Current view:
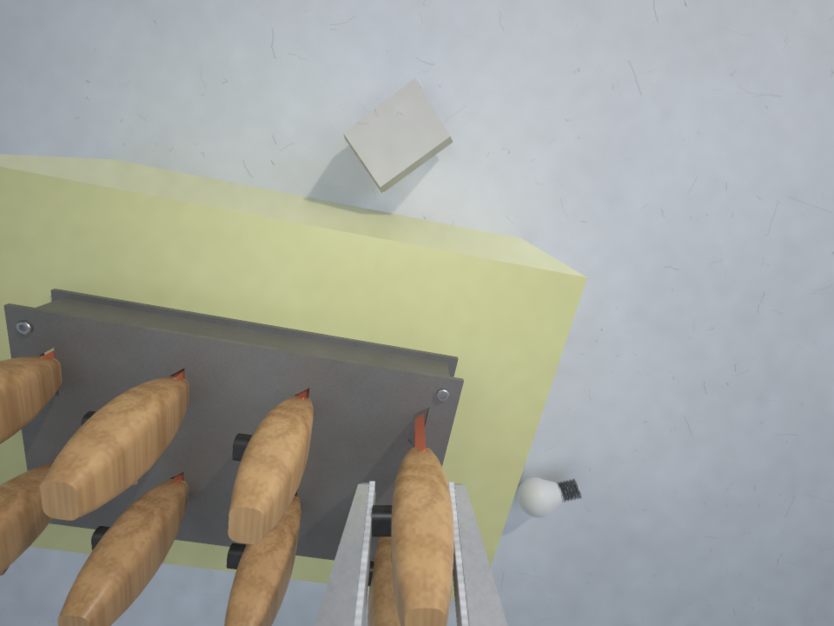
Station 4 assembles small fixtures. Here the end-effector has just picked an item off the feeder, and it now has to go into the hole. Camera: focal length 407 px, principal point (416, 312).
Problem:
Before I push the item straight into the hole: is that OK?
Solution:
Not yet. Roll the item 9.5 deg clockwise, as seen from its rear end. Then guide it straight in.

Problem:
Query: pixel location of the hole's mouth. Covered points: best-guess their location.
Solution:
(417, 428)

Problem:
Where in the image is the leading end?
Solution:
(418, 428)

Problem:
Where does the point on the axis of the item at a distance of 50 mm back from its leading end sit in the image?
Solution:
(423, 578)

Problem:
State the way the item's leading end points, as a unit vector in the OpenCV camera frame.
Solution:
[-0.01, -0.32, 0.95]
